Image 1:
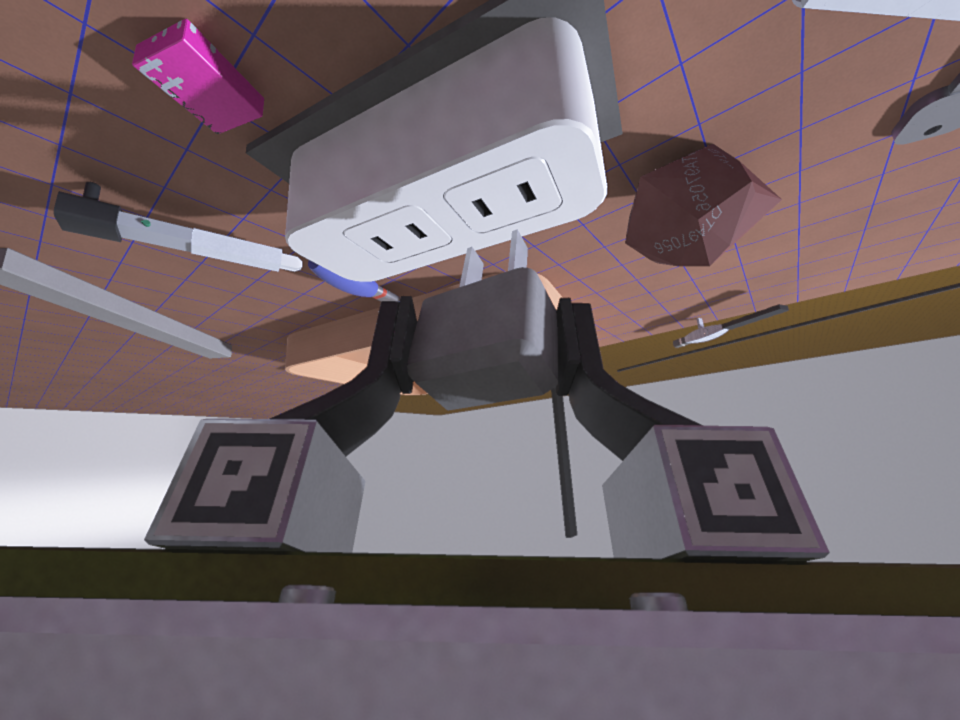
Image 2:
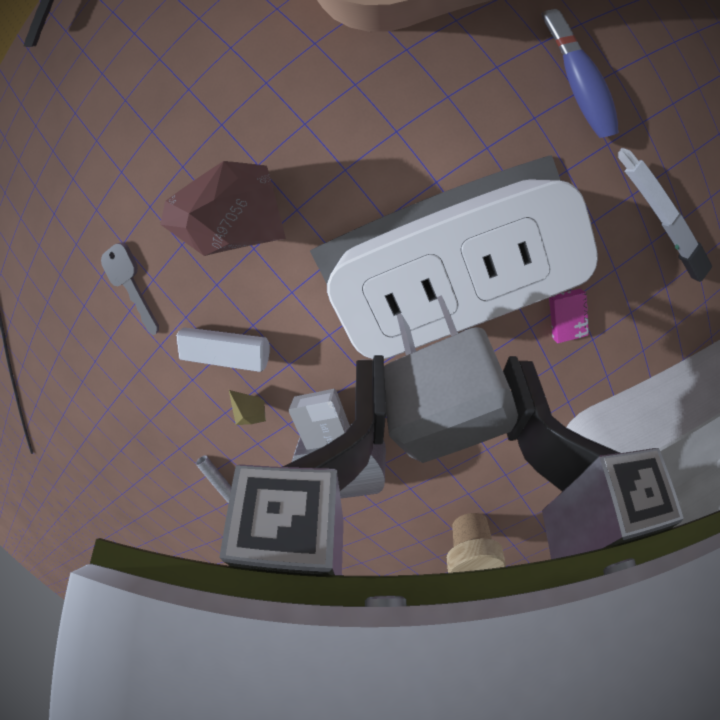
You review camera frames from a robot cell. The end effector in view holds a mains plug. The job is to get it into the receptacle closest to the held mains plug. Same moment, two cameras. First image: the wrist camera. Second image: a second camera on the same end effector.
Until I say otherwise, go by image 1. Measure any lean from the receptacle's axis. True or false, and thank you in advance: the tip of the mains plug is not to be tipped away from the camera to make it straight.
True
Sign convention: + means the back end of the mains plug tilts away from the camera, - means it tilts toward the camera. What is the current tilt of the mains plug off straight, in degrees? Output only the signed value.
-21
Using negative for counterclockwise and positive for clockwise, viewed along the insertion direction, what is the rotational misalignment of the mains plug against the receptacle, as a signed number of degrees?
-4°
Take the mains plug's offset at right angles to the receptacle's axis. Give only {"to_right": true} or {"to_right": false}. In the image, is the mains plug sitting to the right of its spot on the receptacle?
{"to_right": false}
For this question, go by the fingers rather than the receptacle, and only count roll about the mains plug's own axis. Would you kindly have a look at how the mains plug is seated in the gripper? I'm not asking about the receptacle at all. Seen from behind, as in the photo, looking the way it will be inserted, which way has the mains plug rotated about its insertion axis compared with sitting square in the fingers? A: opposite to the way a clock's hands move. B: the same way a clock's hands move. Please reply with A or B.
A
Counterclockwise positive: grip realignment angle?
-28°
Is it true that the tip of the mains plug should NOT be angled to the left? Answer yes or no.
no
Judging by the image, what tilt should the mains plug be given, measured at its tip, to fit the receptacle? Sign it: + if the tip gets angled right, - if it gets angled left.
-7°
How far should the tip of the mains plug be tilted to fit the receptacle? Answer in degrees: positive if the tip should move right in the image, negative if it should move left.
-7°
